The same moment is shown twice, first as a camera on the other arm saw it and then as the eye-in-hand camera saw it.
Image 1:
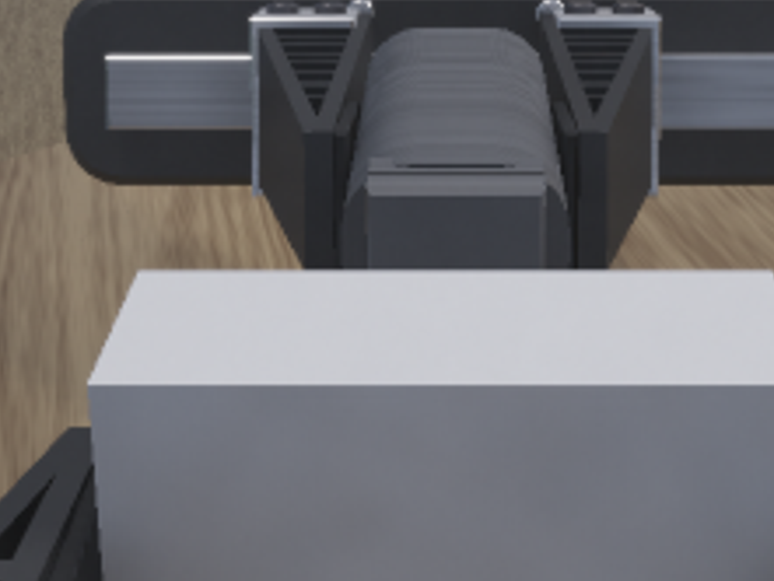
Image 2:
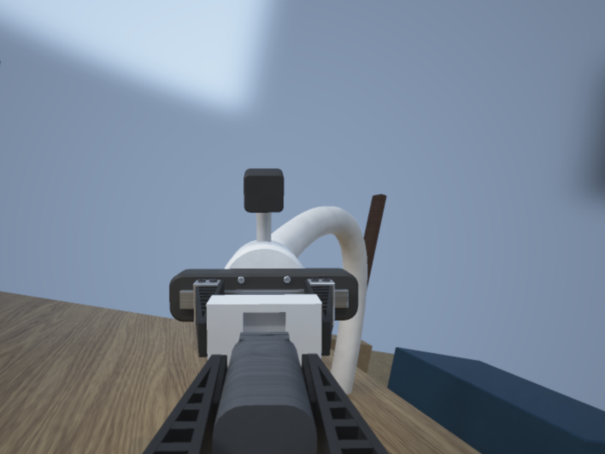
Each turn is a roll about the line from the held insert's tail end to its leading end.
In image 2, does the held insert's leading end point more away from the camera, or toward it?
Away
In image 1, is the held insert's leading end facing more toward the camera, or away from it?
Toward
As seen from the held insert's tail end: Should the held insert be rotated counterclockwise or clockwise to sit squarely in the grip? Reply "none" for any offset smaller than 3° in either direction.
none
